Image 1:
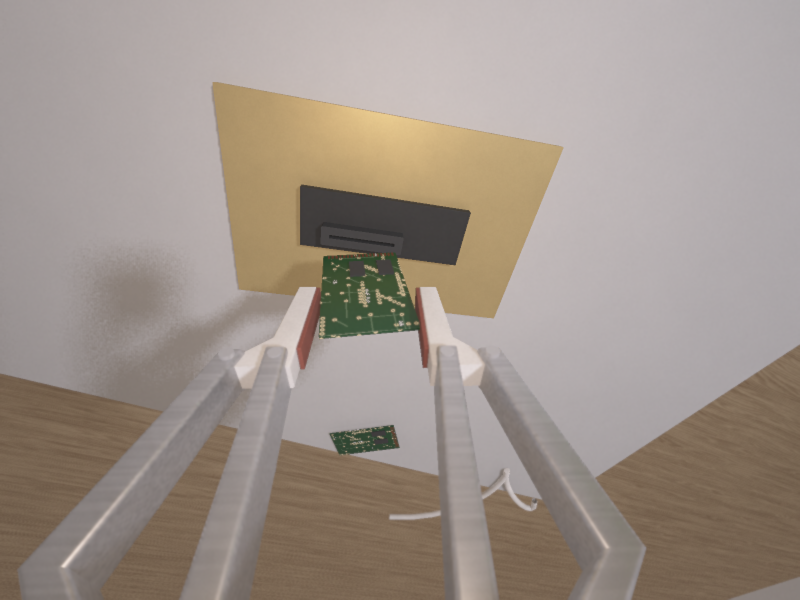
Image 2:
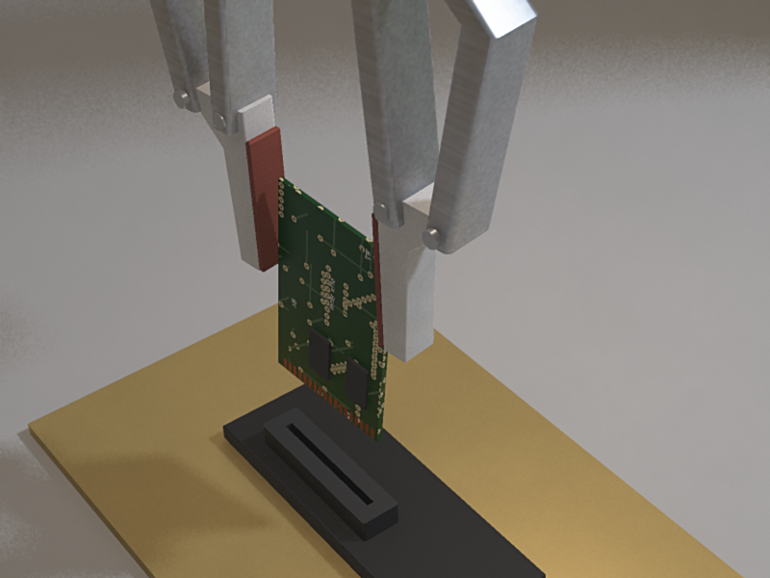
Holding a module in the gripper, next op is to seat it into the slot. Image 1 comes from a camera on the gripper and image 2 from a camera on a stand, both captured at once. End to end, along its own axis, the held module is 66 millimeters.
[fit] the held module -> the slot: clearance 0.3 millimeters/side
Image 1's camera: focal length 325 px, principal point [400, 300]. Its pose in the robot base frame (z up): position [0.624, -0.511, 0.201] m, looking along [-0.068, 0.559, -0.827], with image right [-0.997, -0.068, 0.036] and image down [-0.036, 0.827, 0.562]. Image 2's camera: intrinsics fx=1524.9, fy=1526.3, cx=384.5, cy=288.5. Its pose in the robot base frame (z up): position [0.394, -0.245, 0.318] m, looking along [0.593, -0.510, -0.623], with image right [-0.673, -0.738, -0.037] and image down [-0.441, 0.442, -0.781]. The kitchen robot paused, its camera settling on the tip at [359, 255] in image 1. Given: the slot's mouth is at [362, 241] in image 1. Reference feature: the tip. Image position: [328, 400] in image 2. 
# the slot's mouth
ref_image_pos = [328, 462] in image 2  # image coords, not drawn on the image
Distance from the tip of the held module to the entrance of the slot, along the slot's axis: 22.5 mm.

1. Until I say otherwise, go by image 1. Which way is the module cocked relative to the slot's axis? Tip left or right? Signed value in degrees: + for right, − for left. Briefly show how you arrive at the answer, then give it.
Tip at [359, 255]
50 mm back along its center line: [367, 308]
If it were straight, that would be at [352, 308]
The difference has a component of 15.3 px right
At about 2.4 px/mm, that's 15.3 / 2.4 = 6.4 mm
Its back end leans asin(6.4 / 50) = 7° that way, so its tip points left
=> -7
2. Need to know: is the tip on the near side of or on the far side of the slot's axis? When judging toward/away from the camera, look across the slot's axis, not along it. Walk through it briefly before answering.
Image 1: tip at [359, 255], slot at [362, 241]
Image 2: tip at [328, 400], slot at [328, 462]
Let g be the gap along the axis, d the offset away from image 1's camera, and s the offset to the right in image 1
s ≈ 0.0 mm
In image 1 it looks 7.7 mm out along the axis: 0.41 g + 0.91 d = 7.7
In image 2 it looks 16.6 mm out along the axis: 0.71 g - 0.35 d - 0.61 s = 16.6
Solving: g = 22.5 mm, d = -1.7 mm
=> near side
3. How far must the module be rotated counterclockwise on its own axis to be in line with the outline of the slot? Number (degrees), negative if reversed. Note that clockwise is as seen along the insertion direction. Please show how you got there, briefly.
Across its tip, its midline runs from [323, 257] to [395, 253]
Matched to the slot, that would run from [323, 252] to [394, 257]
So it's rolled about 8° counterclockwise
=> -8
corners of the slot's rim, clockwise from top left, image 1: [329, 234], [394, 243], [394, 247], [328, 238]
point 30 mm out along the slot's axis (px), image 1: [358, 264]
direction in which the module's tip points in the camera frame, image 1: [-0.16, -0.56, 0.81]
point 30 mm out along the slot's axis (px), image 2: [321, 382]
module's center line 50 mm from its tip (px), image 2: [333, 265]
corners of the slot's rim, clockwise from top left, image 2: [285, 426], [291, 422], [373, 501], [367, 505]
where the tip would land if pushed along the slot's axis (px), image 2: [333, 460]
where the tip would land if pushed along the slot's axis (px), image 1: [362, 238]
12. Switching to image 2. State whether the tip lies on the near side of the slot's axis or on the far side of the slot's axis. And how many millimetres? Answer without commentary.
far side, 0.9 mm
